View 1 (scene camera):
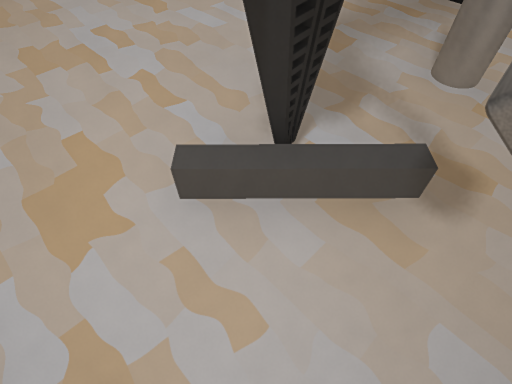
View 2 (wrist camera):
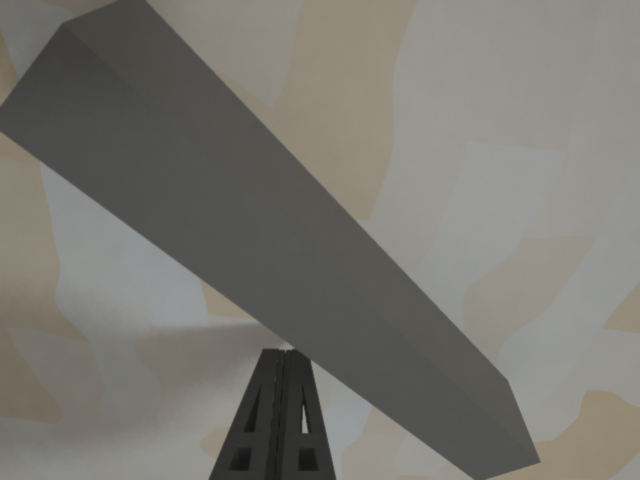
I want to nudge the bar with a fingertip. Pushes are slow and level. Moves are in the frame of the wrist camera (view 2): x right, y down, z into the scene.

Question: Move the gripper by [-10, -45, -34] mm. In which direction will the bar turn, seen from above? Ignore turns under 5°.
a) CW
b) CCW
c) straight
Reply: a

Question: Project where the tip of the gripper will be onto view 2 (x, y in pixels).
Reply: [224, 189]

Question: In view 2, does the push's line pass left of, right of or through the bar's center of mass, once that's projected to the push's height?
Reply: Left of it
